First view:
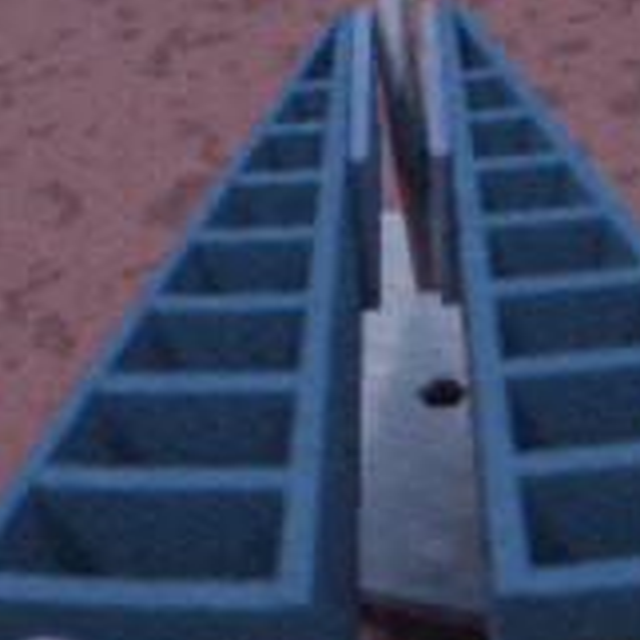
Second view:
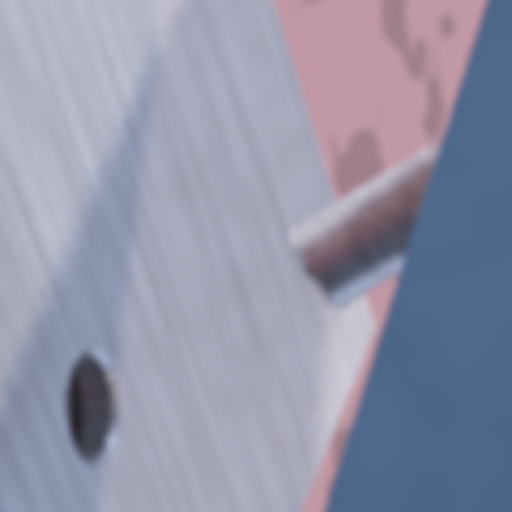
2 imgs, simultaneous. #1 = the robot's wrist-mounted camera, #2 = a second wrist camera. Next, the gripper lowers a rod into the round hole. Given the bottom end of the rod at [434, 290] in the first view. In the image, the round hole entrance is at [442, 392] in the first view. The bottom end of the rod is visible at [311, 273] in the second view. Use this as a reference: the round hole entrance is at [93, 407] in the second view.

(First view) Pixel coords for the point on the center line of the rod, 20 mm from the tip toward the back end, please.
[406, 121]
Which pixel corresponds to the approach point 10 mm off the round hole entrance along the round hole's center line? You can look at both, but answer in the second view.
[288, 392]
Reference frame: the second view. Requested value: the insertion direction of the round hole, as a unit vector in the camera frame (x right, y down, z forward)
[-0.98, 0.10, 0.19]
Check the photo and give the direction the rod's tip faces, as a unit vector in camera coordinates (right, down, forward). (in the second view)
[-0.85, 0.53, -0.08]
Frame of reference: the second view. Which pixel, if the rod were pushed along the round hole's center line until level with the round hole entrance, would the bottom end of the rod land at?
[120, 289]
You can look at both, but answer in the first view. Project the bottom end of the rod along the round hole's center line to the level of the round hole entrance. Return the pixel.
[438, 355]
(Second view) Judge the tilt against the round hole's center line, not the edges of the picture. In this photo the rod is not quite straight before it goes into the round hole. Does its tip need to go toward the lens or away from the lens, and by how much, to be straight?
Away from the lens, 13°
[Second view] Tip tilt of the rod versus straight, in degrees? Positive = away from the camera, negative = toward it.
-13°
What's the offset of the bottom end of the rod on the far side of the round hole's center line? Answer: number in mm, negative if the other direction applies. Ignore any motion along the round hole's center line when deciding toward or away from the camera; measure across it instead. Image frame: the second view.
4
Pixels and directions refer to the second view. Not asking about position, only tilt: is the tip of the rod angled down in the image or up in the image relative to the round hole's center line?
Down
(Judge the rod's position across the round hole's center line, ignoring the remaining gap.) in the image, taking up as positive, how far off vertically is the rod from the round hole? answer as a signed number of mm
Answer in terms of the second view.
+6 mm
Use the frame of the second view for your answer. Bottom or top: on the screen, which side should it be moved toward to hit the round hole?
bottom
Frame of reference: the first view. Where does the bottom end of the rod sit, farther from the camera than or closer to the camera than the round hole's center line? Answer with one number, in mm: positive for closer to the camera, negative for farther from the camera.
-7
